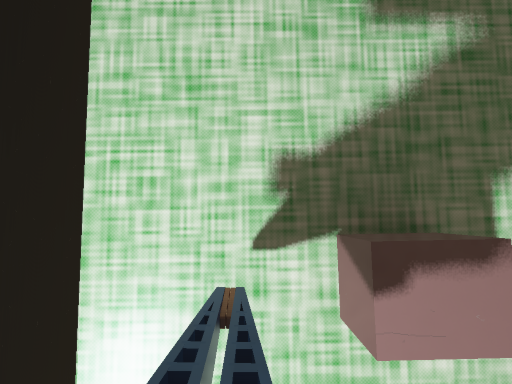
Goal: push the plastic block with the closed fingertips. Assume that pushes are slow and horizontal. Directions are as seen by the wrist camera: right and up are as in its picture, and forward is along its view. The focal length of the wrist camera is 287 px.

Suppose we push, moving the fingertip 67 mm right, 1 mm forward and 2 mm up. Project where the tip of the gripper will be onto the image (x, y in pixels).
(380, 286)

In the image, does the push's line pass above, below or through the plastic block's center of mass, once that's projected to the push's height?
Through it

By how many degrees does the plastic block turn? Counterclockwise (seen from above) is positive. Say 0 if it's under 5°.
0

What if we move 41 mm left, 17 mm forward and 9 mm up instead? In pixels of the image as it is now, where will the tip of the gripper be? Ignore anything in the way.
(153, 261)
